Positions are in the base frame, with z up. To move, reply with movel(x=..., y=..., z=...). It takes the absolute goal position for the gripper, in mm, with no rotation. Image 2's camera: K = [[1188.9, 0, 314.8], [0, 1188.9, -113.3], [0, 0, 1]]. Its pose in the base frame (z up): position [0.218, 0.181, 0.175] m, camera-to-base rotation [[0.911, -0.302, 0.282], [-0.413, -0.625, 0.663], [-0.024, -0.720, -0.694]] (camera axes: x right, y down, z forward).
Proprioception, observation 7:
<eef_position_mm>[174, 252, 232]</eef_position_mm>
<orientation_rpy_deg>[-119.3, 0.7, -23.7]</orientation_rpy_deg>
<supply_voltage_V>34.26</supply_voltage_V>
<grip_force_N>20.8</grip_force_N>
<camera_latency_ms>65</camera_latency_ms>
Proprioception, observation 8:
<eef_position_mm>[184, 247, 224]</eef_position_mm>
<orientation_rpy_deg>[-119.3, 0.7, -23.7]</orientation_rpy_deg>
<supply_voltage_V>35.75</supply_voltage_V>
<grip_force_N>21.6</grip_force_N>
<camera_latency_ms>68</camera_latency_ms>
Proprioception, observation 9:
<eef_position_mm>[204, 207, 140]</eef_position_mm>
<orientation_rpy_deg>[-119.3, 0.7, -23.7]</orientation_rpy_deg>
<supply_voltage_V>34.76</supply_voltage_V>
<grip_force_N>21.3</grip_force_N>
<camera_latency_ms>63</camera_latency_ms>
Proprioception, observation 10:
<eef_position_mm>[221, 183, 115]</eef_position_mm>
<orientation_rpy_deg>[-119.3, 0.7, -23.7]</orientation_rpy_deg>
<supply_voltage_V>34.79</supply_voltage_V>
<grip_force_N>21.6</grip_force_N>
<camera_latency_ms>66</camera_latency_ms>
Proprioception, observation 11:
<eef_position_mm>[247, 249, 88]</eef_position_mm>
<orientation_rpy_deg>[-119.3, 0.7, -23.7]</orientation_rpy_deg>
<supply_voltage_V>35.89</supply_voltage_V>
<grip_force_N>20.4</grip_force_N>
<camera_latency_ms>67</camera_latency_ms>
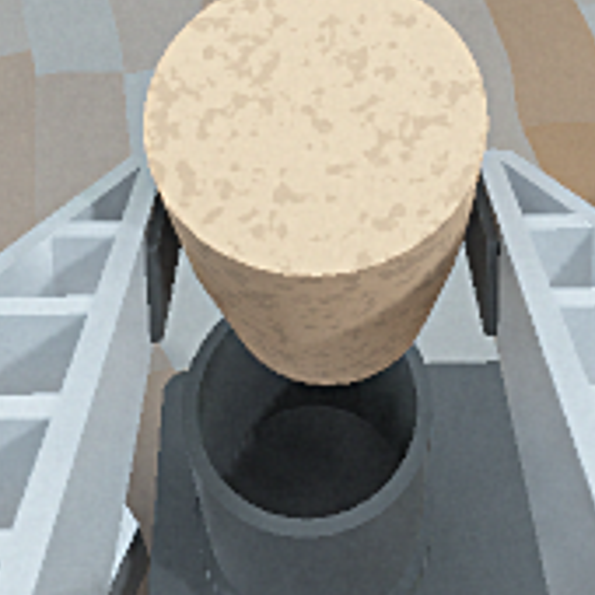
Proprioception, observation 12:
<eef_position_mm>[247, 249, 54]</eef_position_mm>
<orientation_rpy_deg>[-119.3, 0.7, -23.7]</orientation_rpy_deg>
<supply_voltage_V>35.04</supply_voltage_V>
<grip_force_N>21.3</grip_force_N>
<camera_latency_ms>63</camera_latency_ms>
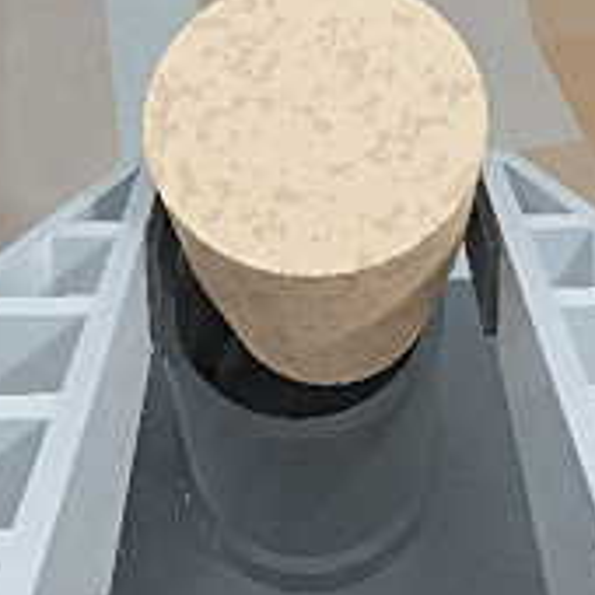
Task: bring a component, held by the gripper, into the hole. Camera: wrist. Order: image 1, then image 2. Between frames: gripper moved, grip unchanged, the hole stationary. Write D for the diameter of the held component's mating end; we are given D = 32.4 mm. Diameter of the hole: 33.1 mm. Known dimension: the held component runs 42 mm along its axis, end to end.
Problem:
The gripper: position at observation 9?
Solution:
[204, 207, 140]
